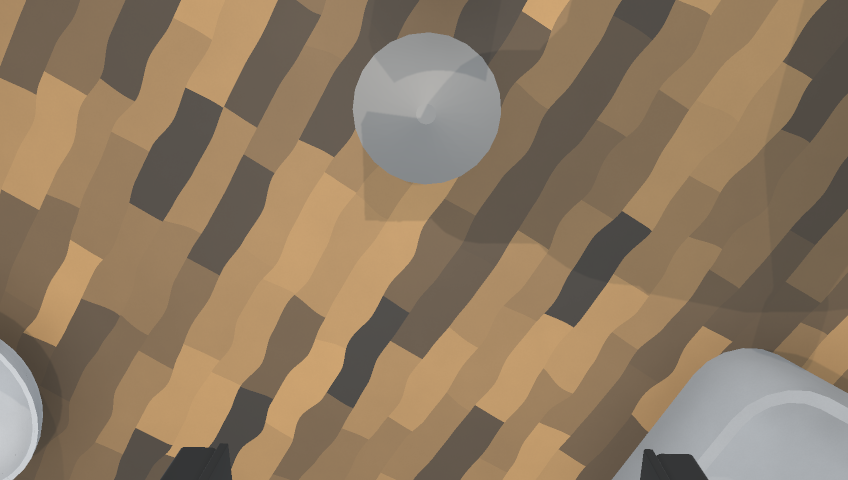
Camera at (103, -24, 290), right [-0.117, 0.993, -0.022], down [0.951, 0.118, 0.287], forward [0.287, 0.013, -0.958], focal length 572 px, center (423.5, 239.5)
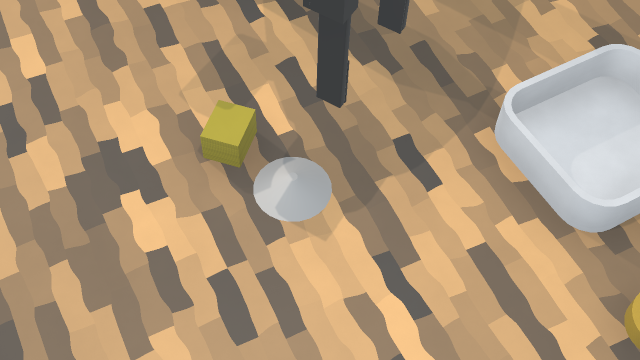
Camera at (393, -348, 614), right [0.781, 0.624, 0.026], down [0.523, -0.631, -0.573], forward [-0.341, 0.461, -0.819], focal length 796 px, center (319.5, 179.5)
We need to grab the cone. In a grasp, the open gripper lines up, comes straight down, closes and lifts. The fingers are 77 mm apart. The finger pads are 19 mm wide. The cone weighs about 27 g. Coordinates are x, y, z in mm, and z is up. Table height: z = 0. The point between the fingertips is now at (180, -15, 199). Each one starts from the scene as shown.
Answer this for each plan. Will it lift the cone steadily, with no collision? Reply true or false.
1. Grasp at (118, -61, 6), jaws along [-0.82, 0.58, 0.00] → false
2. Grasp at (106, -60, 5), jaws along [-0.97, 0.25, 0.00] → false
